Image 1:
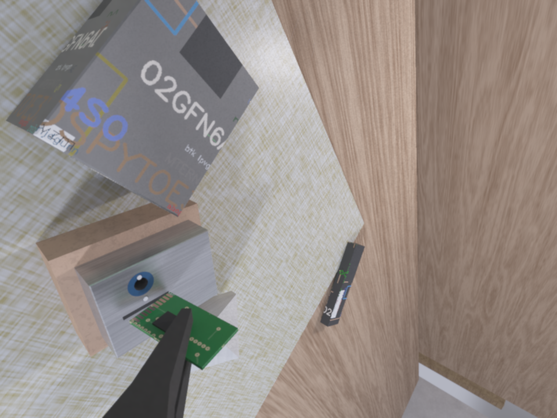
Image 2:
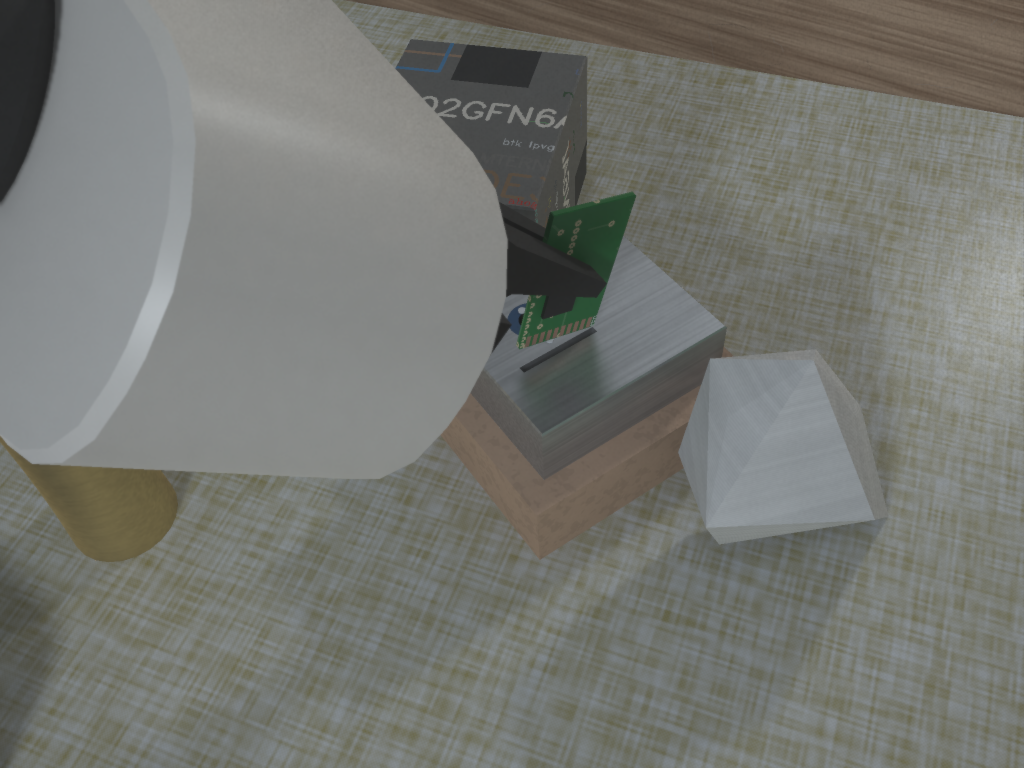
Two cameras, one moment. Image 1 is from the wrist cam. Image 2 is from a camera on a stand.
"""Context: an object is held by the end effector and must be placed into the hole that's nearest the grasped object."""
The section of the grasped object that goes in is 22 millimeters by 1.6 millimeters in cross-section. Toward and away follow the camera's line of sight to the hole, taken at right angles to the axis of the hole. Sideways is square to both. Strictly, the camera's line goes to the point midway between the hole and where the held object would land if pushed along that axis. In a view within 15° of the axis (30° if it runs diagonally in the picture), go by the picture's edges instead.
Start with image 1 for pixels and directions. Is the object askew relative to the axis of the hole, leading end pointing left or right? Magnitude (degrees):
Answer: Left, 10 degrees
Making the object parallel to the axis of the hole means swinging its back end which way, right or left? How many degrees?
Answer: Left, 10 degrees
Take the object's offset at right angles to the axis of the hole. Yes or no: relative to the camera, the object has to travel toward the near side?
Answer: No
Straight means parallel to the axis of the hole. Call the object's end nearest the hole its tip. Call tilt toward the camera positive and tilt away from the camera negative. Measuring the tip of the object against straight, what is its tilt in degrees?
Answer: +9°
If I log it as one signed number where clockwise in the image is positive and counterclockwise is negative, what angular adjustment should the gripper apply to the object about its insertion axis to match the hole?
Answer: -3°
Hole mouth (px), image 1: (147, 304)
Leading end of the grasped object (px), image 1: (150, 306)
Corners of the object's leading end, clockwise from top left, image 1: (128, 320), (169, 291), (169, 294), (129, 323)
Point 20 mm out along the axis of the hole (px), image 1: (169, 326)
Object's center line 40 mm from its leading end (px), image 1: (219, 346)
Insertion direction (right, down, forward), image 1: [-0.73, -0.27, 0.62]
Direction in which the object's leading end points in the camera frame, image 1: [-0.86, -0.26, 0.43]
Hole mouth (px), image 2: (558, 349)
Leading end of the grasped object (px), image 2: (555, 335)
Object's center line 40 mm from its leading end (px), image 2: (592, 208)
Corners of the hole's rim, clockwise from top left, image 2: (519, 367), (592, 326), (597, 331), (523, 372)
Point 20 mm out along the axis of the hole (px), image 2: (557, 293)
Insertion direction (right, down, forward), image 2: [0.05, 0.62, 0.78]
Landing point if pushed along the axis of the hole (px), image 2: (555, 345)
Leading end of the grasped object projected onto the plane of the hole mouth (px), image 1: (146, 302)
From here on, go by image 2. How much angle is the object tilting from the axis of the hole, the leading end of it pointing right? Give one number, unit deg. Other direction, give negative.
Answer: -13
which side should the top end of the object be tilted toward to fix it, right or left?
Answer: left
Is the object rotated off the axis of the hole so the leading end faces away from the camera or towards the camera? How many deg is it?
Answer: Towards, 3 degrees
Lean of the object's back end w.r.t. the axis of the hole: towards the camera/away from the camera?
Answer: Away
